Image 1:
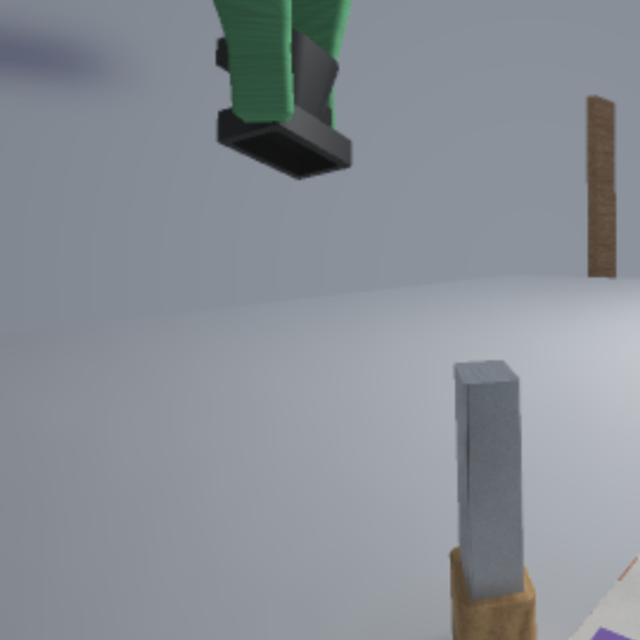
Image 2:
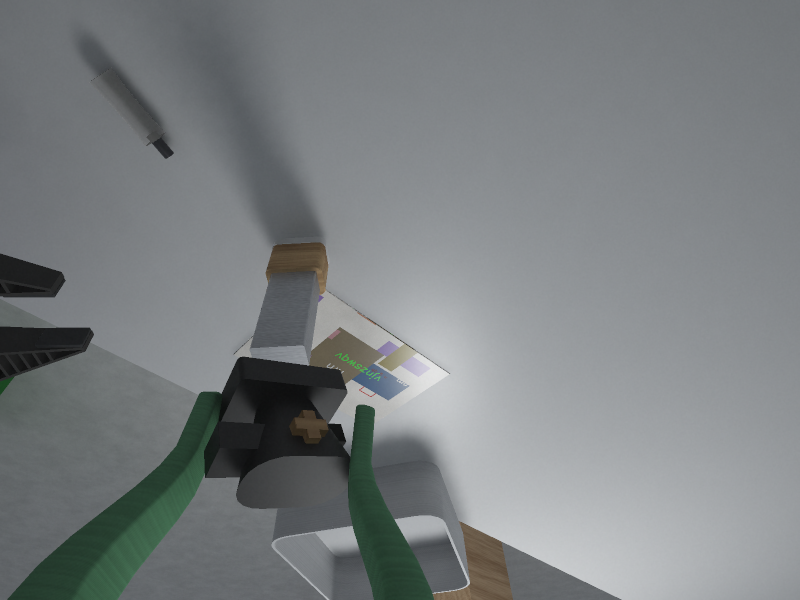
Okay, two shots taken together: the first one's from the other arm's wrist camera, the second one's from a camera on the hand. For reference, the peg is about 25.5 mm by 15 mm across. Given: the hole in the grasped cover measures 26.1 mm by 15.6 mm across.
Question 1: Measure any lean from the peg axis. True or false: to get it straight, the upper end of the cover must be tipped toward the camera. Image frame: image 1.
True
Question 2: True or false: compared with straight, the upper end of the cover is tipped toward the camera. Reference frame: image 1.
False
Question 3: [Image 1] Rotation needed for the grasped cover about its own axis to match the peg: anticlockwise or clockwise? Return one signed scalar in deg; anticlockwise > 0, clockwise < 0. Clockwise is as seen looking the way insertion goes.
33
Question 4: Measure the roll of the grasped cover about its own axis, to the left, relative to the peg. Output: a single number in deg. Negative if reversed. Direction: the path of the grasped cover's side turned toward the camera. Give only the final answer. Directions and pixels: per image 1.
33
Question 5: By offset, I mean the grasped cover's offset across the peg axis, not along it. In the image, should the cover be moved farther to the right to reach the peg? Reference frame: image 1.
Yes
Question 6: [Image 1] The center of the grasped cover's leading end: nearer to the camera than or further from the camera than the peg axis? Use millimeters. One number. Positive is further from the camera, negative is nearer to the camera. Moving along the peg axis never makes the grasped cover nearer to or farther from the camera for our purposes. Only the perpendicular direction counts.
21.2
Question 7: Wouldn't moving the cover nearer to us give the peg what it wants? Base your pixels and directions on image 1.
Yes
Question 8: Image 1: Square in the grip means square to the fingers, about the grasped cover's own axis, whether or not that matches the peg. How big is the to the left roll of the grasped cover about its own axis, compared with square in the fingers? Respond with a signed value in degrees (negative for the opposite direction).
23
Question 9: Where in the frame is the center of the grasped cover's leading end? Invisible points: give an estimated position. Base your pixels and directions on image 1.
(288, 155)
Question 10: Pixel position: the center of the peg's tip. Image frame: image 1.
(485, 371)
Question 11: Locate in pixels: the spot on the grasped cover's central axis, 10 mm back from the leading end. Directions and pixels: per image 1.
(289, 123)
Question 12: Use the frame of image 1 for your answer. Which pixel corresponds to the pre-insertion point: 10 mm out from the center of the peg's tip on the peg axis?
(484, 335)
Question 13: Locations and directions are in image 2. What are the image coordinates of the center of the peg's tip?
(279, 357)
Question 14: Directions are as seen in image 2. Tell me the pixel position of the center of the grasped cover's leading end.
(280, 387)
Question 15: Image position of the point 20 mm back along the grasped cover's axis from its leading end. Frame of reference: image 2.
(291, 443)
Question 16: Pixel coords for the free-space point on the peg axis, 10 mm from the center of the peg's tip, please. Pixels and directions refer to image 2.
(276, 374)
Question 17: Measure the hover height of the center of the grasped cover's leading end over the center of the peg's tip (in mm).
62.1
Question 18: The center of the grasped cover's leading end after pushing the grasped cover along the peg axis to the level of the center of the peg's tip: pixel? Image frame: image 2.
(304, 265)
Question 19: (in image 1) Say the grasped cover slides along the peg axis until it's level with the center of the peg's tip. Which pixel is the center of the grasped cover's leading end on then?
(298, 368)
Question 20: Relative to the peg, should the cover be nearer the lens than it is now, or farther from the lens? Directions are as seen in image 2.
Farther
